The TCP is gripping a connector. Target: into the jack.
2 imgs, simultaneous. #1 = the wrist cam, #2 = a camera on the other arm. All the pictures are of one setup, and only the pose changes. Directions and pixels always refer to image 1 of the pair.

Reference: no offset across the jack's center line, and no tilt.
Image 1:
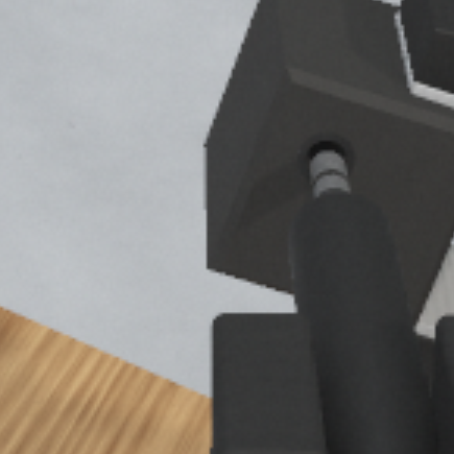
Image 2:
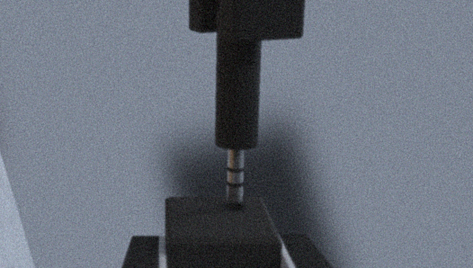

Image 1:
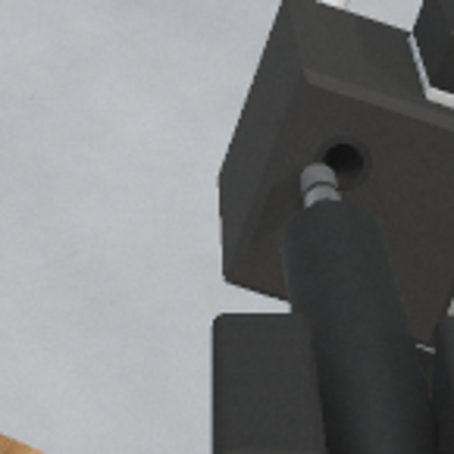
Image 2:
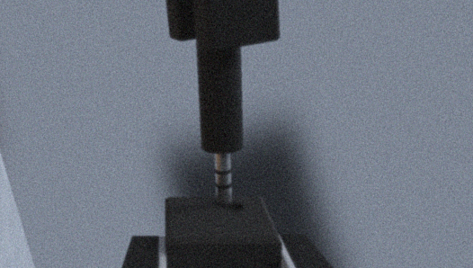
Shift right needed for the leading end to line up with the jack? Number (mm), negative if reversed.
3
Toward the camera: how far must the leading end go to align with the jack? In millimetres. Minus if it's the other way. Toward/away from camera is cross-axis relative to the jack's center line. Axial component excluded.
1
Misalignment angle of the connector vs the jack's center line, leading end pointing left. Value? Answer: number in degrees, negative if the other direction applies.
0
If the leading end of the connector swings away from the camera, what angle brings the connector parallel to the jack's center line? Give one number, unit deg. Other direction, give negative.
4

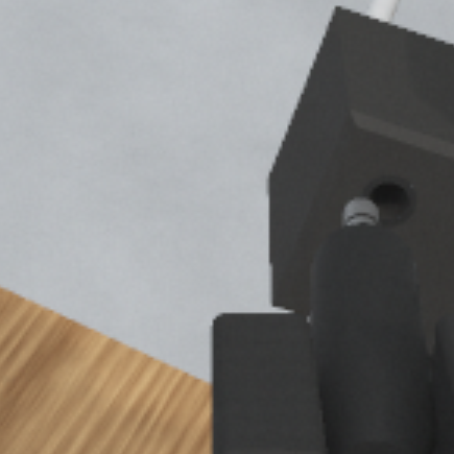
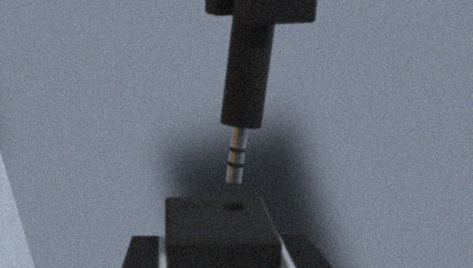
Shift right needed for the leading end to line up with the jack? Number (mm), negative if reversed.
3
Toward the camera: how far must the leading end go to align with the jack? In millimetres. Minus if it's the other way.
-2
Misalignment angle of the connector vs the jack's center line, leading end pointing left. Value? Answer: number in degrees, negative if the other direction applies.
-1
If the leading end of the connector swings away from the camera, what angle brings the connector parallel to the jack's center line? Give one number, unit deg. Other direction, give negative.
-8

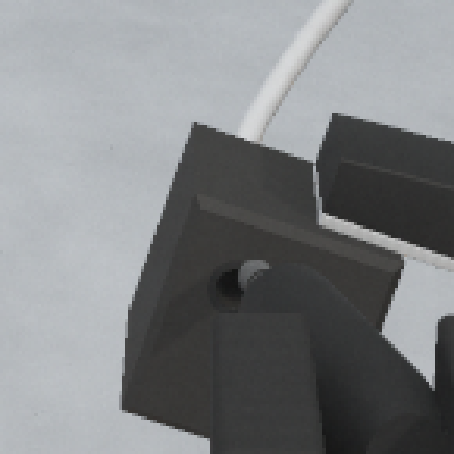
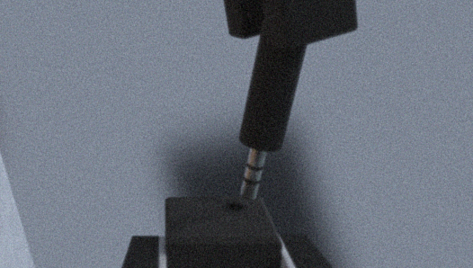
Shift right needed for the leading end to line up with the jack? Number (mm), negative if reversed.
-2
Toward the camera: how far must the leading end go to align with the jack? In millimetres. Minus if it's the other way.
-2
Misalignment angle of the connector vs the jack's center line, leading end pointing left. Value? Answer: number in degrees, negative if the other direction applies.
11
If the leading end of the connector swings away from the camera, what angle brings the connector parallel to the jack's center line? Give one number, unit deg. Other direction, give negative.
-4
